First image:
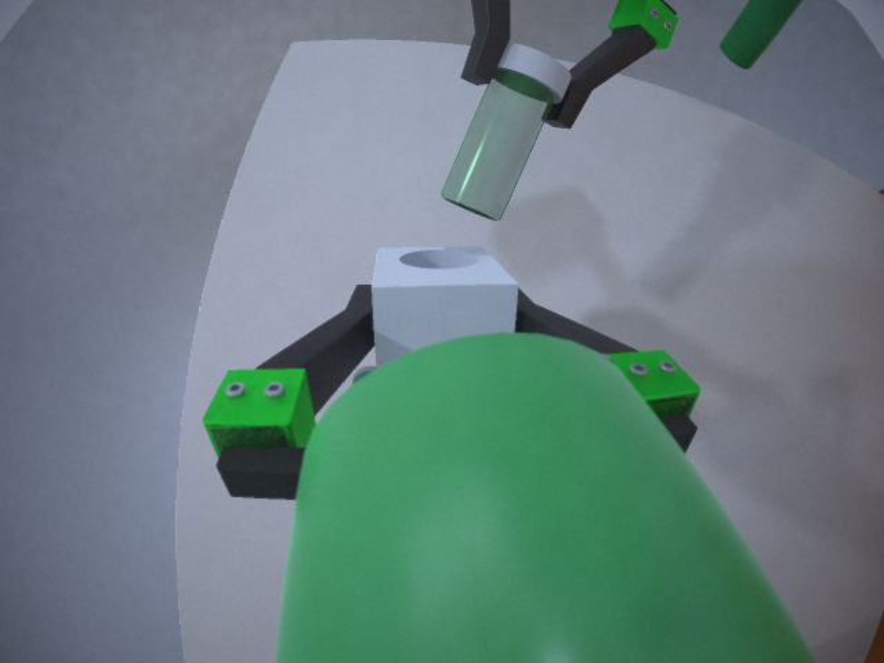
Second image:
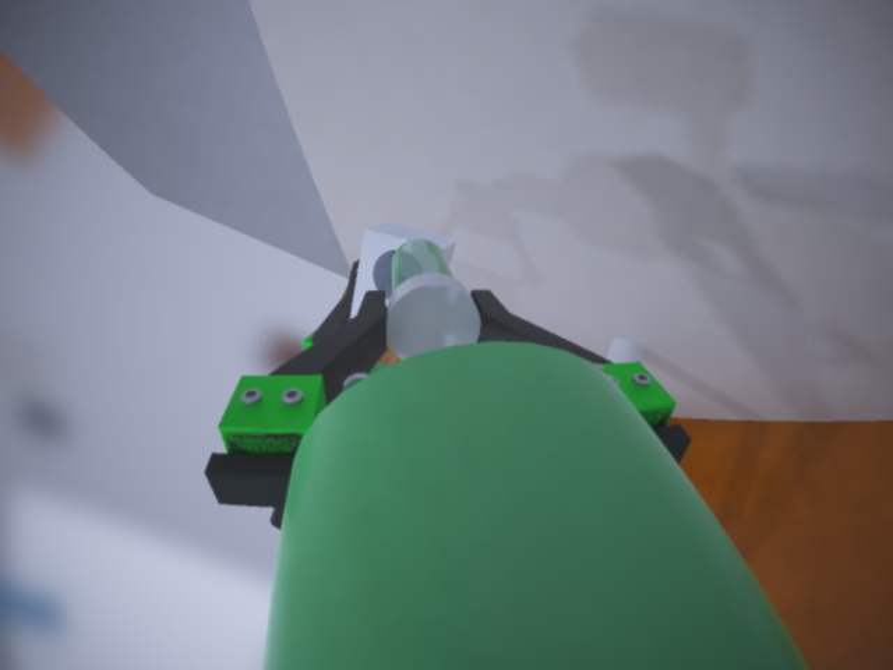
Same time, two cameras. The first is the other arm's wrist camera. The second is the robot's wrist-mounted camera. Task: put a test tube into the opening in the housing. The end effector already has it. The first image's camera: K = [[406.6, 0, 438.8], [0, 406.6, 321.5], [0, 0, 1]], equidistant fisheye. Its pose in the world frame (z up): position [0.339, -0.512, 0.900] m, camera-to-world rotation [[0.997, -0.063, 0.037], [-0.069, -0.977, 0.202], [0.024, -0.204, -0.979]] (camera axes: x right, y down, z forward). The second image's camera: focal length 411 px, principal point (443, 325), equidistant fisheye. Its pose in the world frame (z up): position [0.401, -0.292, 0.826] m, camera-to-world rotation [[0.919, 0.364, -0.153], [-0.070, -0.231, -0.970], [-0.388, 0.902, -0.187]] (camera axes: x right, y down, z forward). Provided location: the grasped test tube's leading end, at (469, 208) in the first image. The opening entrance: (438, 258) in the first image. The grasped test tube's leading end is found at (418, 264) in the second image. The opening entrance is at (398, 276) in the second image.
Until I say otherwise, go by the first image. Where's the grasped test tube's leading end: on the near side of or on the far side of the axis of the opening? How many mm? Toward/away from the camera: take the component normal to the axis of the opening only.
Far side, 13.9 mm
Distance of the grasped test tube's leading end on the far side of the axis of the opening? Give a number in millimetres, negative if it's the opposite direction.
13.9
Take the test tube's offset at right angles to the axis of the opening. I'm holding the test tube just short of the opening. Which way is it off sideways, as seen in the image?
Right.
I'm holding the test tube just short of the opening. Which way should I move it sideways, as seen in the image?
Left.
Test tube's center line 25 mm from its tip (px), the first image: (498, 143)
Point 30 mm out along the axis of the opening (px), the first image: (439, 163)
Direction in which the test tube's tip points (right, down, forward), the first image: [-0.38, 0.86, 0.35]
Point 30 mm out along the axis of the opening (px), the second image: (372, 294)
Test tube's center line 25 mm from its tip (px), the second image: (424, 287)
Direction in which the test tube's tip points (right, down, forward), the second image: [-0.13, -0.45, 0.88]
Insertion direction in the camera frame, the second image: [0.23, -0.34, 0.91]
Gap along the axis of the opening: 14.5 mm
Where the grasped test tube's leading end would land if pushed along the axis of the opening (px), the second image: (428, 258)
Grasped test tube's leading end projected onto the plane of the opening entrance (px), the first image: (468, 249)
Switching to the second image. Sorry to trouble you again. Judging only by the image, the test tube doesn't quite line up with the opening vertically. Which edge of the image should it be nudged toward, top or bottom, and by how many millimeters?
Bottom, 9.1 mm
